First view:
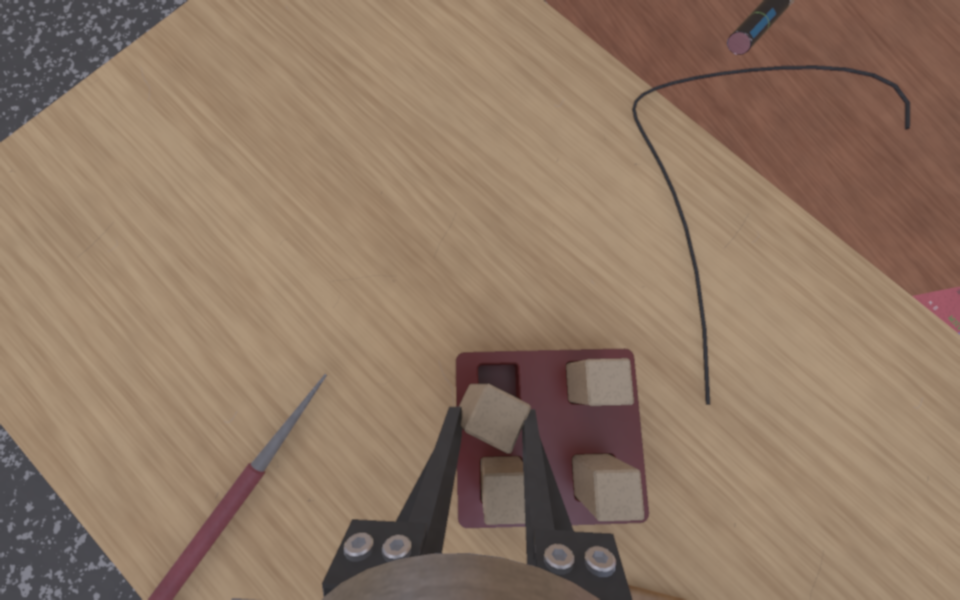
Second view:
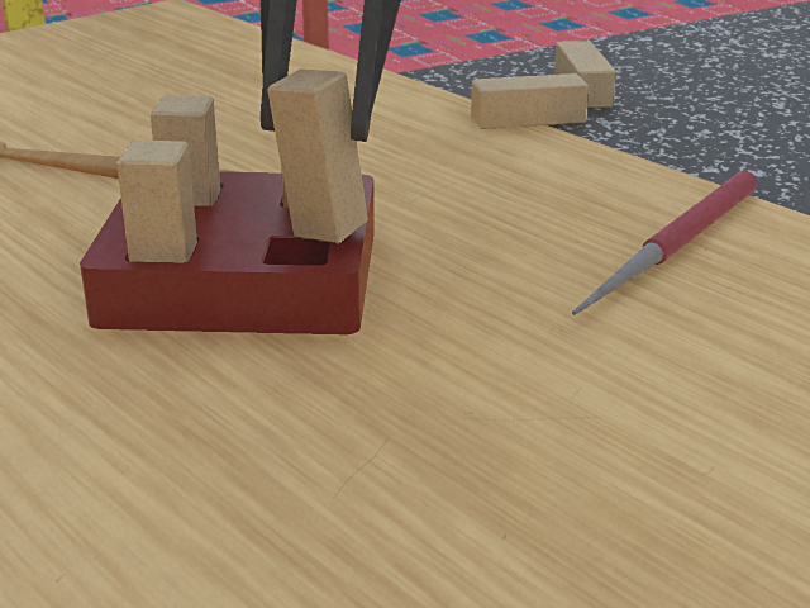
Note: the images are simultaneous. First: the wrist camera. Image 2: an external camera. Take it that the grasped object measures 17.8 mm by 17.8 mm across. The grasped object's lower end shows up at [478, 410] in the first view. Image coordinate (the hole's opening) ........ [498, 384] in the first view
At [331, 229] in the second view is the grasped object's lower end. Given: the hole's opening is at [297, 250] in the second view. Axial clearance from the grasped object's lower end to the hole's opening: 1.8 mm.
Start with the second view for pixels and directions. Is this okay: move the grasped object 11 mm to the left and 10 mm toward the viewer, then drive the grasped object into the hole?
No. Tilt the grasped object's rear end 7° to the right, pivoting on its tip. Roll it 28° anticlockwise, as seen from its rear end. Then make that move, and push it straight in.
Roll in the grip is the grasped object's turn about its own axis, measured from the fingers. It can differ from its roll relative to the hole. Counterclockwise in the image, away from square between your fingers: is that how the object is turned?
No
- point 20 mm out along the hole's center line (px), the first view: [501, 384]
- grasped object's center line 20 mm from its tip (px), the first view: [485, 412]
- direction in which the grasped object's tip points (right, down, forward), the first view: [-0.13, 0.19, 0.97]
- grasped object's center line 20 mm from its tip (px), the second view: [321, 171]
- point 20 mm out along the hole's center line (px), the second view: [294, 190]
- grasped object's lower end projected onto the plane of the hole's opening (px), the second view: [331, 234]
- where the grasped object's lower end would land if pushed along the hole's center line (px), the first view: [478, 409]
